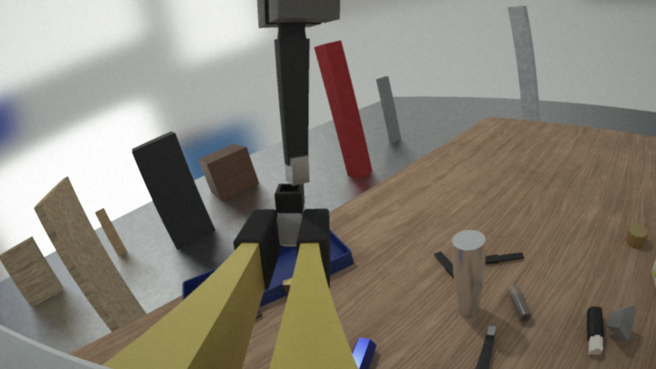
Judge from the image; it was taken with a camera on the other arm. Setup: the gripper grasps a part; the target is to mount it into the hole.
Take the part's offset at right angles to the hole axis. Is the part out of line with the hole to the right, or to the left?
right

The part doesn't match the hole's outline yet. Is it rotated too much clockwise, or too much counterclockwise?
It's rotated too much counterclockwise.

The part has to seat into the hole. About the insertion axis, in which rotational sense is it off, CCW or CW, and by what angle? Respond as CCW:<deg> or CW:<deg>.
CCW:31

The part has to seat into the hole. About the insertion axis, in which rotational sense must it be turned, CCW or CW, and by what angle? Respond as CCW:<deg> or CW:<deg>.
CW:31
